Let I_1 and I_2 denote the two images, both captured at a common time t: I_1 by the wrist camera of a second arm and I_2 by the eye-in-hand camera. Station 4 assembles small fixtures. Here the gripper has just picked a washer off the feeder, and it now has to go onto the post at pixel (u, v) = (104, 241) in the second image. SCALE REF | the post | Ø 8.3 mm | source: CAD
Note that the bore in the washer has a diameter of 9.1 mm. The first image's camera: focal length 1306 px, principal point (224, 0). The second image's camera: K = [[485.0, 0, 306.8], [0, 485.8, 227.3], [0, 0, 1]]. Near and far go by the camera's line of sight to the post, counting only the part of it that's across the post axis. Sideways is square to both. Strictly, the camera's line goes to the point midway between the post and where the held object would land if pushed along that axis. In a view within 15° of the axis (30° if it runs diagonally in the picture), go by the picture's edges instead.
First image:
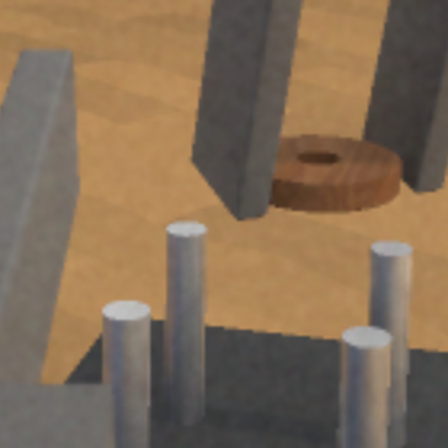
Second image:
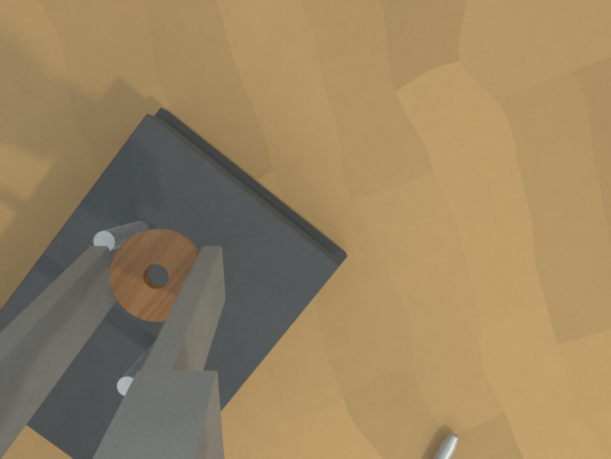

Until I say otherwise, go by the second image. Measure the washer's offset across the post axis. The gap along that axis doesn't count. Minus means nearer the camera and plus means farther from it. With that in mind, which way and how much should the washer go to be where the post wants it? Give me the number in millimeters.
+17.5 mm
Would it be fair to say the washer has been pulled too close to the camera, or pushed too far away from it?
pulled
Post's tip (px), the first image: (186, 228)
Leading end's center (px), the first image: (317, 185)
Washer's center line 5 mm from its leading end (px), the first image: (318, 161)
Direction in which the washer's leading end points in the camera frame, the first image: [-0.02, 0.98, 0.18]
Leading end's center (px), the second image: (160, 273)
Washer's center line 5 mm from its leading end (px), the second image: (156, 276)
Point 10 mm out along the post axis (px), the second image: (92, 245)
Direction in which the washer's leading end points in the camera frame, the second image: [0.00, -0.11, 0.99]
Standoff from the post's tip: 9.2 mm
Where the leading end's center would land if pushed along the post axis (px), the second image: (167, 268)
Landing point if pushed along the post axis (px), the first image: (316, 229)
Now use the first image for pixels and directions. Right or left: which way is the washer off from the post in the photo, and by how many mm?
Right, 26.4 mm
